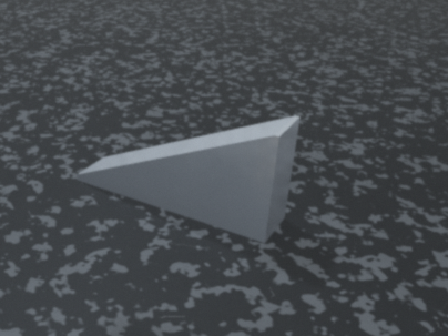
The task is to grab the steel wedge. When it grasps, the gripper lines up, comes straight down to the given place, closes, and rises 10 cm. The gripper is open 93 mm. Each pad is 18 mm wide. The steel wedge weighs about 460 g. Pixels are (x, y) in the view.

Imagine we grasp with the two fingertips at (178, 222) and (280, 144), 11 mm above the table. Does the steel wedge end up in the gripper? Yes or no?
Yes
